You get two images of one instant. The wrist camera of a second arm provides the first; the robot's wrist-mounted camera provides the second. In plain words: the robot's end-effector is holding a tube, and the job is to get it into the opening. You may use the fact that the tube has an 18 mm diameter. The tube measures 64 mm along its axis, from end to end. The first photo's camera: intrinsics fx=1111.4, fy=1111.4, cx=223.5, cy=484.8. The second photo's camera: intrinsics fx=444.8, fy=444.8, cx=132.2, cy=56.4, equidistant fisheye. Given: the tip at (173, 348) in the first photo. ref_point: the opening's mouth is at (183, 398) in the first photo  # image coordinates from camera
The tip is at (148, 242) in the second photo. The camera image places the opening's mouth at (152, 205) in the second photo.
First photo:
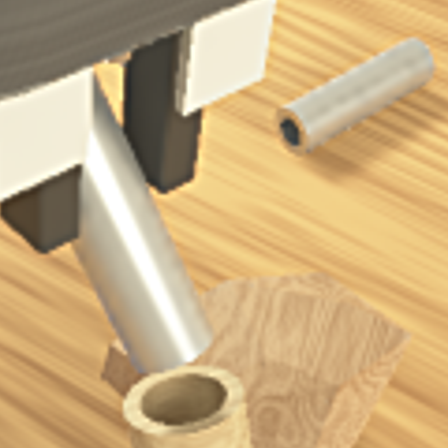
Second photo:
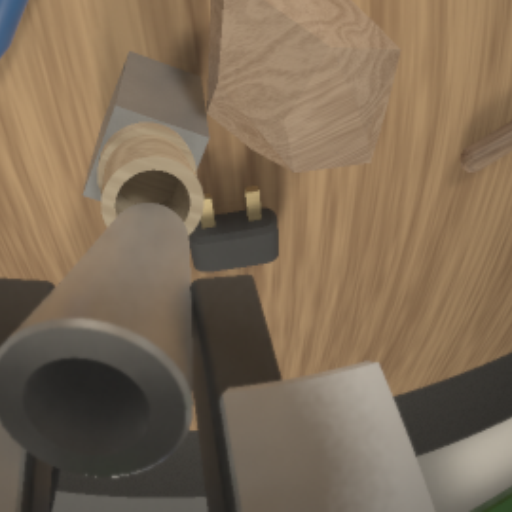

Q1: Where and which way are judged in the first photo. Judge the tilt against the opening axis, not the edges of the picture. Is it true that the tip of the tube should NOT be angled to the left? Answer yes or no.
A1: no
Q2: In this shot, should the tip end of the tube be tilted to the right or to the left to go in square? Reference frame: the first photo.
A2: It should be tilted to the left.
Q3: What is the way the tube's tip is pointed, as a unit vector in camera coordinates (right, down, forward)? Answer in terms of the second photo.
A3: [0.11, 0.17, 0.98]
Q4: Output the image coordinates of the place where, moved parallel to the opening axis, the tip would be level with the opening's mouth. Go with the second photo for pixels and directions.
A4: (144, 215)
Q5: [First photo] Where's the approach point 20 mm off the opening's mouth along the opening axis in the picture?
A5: (168, 317)
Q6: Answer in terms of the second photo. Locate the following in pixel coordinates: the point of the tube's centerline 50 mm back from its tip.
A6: (111, 341)
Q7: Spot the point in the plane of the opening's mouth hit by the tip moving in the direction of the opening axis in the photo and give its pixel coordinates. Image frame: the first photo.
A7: (184, 408)
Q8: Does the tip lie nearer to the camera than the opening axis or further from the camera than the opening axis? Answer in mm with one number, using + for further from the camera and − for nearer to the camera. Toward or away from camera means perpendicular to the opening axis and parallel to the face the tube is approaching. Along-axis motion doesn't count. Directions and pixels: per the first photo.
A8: -3.5
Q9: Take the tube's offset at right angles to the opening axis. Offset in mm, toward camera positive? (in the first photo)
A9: 3.5 mm
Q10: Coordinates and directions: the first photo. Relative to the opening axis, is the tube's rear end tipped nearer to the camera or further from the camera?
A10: Further
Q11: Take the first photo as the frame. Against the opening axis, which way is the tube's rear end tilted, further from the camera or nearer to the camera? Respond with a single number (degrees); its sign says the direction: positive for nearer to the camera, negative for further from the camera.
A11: -6
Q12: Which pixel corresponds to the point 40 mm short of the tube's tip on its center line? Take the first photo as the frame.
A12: (85, 167)
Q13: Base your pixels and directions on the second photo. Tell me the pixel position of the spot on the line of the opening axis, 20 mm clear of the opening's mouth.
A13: (159, 241)
